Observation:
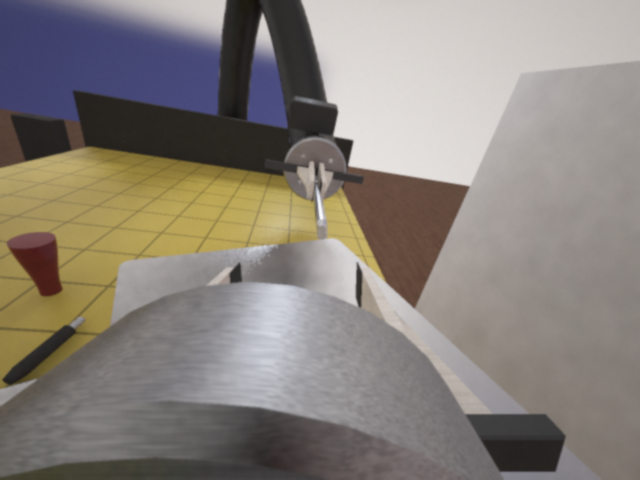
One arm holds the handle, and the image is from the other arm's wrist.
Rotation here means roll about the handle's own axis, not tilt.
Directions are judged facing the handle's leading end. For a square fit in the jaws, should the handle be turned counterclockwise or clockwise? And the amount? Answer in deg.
14° clockwise

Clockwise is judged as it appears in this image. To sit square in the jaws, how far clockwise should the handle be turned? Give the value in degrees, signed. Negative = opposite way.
14

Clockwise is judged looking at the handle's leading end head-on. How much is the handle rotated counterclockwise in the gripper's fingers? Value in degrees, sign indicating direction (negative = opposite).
14
